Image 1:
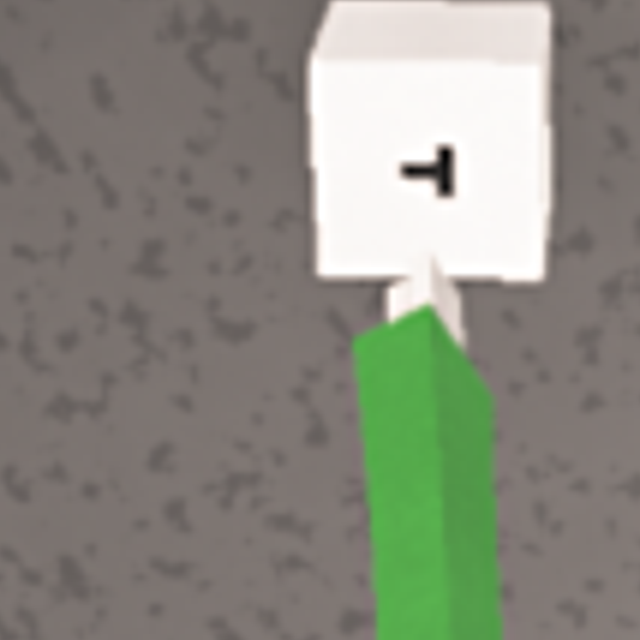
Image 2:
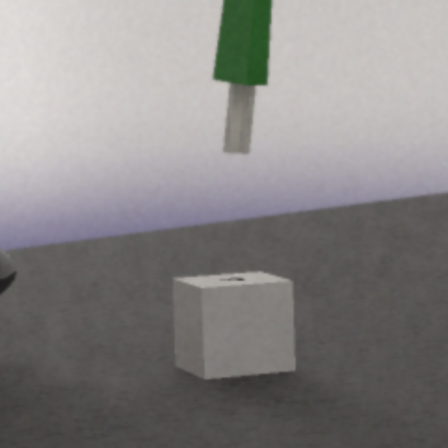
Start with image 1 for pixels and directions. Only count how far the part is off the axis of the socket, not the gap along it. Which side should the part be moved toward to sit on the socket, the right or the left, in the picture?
left
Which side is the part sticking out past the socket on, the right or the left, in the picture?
right
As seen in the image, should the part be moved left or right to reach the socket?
Left
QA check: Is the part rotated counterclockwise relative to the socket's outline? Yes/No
Yes
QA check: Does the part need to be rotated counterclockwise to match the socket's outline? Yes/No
No
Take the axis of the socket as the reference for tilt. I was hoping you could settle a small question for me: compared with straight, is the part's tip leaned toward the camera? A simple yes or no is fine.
Yes
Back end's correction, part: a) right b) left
b
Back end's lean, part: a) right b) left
a
